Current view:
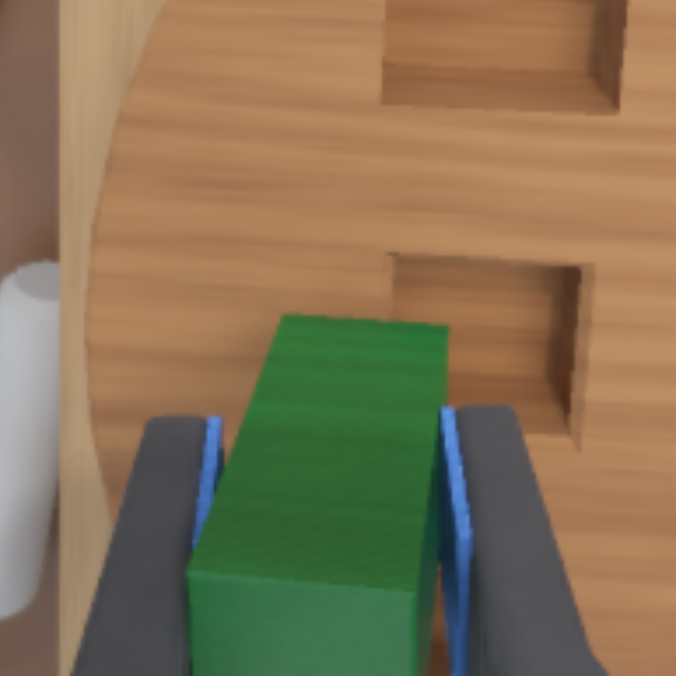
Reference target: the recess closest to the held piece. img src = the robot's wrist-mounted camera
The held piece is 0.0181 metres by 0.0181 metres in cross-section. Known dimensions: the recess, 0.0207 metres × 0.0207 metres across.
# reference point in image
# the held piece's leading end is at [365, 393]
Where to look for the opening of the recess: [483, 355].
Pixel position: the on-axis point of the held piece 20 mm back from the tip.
[335, 529]

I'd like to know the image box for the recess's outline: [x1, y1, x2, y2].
[385, 263, 583, 444]

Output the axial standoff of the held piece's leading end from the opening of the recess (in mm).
3

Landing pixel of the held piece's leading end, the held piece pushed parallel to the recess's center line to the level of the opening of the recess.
[366, 377]

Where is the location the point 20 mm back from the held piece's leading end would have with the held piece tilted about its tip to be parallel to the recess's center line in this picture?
[358, 532]

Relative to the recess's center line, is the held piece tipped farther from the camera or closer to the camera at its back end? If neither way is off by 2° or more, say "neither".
neither

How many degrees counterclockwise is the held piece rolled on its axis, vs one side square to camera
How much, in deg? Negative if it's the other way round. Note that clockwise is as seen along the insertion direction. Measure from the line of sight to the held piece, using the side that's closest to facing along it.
12

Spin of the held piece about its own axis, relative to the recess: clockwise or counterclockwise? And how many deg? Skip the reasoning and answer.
3° counterclockwise

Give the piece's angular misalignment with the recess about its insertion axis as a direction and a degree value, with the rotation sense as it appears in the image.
anticlockwise 3 deg

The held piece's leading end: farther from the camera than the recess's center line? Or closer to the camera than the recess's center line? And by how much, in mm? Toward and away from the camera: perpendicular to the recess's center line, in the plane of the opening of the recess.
3 mm farther

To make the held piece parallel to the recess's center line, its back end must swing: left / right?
Right

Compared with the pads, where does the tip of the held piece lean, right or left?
Right

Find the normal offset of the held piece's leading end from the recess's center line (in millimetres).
13
